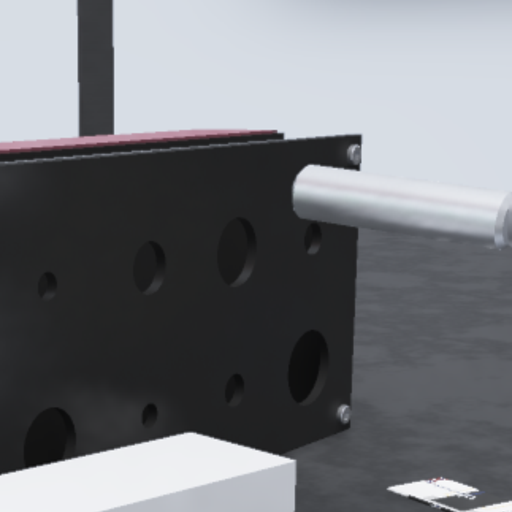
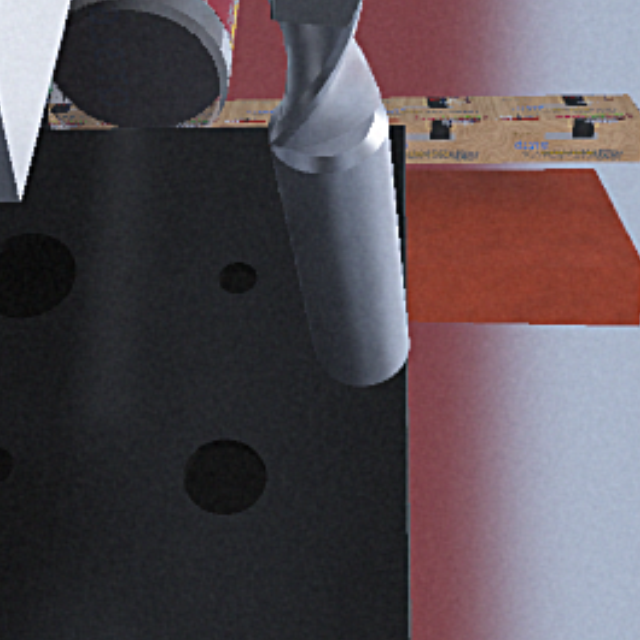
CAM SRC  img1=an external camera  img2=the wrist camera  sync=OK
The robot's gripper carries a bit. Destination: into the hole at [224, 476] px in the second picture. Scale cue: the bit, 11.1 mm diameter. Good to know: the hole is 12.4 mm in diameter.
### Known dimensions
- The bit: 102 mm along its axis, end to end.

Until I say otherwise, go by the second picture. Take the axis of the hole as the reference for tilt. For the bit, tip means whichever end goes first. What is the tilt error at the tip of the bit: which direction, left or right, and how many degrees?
Right, 5.3°
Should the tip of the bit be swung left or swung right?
It should be swung left.
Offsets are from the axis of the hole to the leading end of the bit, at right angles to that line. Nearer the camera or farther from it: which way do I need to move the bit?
Farther from it.
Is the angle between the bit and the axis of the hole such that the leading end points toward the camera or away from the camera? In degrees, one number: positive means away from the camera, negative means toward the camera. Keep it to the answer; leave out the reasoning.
1.6
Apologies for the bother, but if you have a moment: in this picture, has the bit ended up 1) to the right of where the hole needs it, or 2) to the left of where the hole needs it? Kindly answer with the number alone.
1
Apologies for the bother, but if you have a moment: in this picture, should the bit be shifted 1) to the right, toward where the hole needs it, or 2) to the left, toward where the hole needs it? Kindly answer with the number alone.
2
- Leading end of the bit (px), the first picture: (302, 191)
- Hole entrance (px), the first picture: (149, 267)
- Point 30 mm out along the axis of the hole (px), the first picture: (258, 278)
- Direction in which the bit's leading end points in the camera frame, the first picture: [-0.76, -0.24, 0.60]
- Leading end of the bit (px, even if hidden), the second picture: (361, 349)
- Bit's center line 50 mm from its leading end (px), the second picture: (321, 91)
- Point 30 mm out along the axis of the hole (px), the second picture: (210, 378)
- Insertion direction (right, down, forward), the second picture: [0.19, 0.55, 0.82]
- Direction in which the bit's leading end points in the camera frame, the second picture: [0.28, 0.52, 0.81]
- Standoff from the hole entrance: 40 mm
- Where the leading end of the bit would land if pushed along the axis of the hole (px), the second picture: (356, 488)
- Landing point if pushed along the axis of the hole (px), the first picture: (152, 184)
